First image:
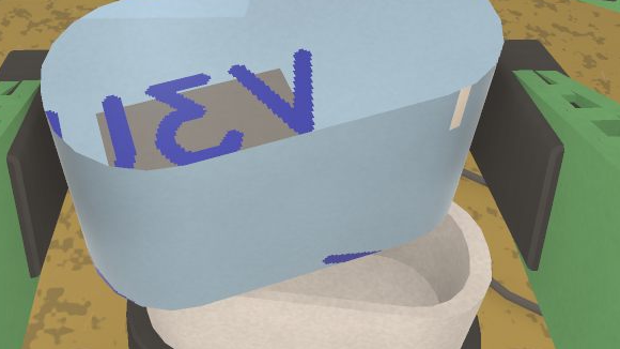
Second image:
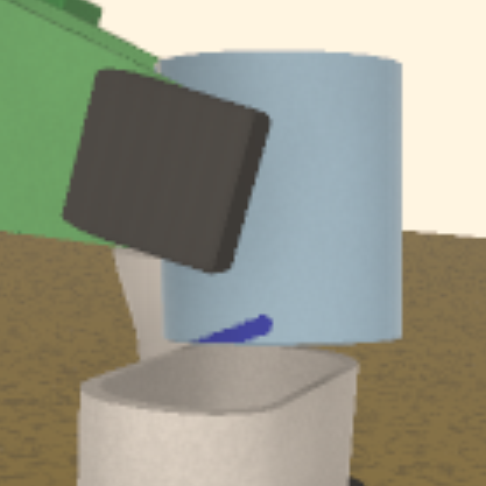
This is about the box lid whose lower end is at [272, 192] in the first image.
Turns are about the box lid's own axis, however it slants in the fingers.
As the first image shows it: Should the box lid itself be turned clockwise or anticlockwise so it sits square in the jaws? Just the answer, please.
Clockwise
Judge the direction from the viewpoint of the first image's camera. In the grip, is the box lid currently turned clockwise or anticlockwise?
Anticlockwise
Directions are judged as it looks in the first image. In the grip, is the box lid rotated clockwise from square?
No
